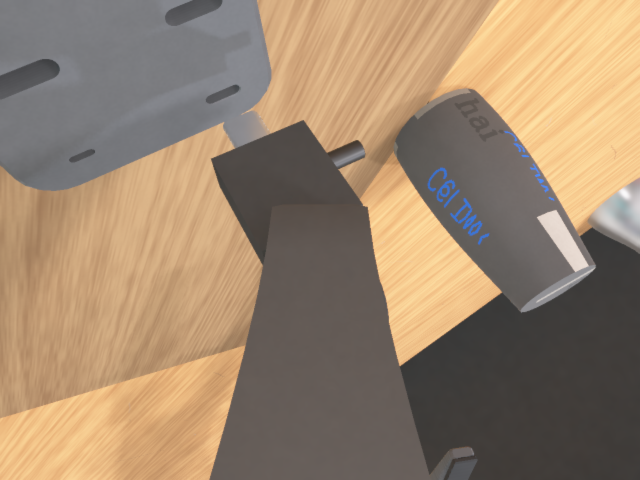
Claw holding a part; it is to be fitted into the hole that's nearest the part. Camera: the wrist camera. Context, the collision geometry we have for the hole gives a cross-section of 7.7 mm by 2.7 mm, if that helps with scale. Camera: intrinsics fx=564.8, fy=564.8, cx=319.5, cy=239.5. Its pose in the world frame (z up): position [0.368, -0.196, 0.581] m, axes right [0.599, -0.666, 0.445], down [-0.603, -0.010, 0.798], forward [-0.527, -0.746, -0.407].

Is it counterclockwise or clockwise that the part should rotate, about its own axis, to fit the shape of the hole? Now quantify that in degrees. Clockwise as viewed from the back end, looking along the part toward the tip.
counterclockwise, 4°
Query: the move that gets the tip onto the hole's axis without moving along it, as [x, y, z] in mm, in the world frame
[-3.7, -4.0, 0.0]
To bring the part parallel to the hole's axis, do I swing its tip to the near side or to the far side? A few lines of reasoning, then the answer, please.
Tip at (239, 119)
20 mm back along its center line: (285, 192)
If it were straight, that would be at (283, 199)
The difference has a component of 4.4 px to the near side
At about 2.8 px/mm, that's 4.4 / 2.8 = 1.6 mm
Its back end leans asin(1.6 / 20) = 5° that way, so its tip points to the far side
Final answer: near side
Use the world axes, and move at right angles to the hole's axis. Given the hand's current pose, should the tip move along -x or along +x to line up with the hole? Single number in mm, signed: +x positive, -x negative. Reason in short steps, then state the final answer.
Move right ≈ -0.6 mm, along [0.80, -0.60, 0.00]
Move to the far side ≈ 5.4 mm, along [-0.60, -0.80, 0.00]
x: -0.6 × 0.8 + 5.4 × -0.6 = -3.7 mm
Final answer: -3.7
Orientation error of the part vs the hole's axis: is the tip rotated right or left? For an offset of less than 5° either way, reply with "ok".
ok
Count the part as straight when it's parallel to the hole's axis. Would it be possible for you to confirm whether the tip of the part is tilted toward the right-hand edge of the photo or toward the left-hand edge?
It is tilted toward the left-hand edge.
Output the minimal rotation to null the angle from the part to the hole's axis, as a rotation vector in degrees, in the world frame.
[2, -5, 0]
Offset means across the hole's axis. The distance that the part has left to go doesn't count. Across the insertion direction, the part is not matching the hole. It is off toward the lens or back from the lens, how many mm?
Toward the lens, 5.4 mm.
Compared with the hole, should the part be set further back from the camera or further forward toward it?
Further back
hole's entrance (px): (223, 95)
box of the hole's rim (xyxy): [206, 85, 239, 104]
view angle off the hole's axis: 49°
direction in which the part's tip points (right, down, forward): [-0.47, -0.74, 0.48]
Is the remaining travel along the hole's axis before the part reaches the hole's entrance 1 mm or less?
no
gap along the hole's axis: 12.0 mm
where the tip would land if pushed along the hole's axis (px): (216, 77)
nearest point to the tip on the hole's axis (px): (245, 136)
